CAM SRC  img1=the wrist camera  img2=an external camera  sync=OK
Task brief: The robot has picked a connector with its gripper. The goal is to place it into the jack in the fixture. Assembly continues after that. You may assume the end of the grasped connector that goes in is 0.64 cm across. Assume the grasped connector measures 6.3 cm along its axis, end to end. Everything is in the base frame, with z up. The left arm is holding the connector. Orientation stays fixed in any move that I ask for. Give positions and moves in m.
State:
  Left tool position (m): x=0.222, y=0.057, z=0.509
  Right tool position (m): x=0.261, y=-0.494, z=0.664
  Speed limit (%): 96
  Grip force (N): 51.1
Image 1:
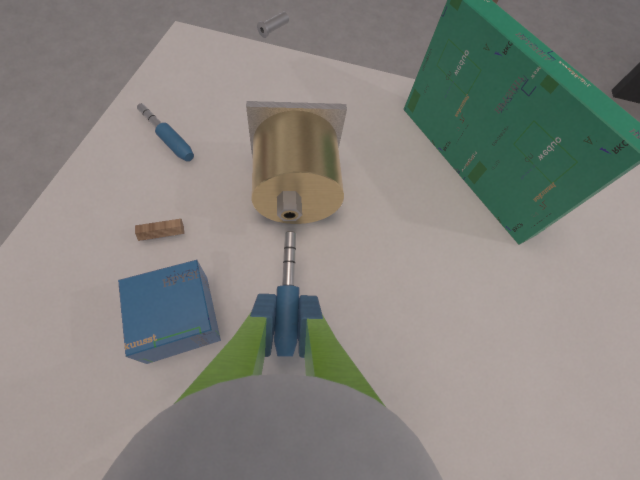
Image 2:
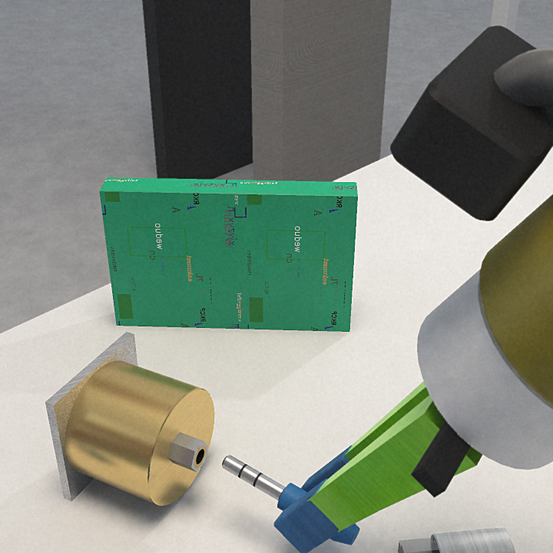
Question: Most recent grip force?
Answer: 51.1 N
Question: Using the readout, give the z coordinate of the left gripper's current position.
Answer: 0.509
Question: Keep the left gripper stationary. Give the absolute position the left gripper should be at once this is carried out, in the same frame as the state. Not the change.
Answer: x=0.222, y=0.057, z=0.509
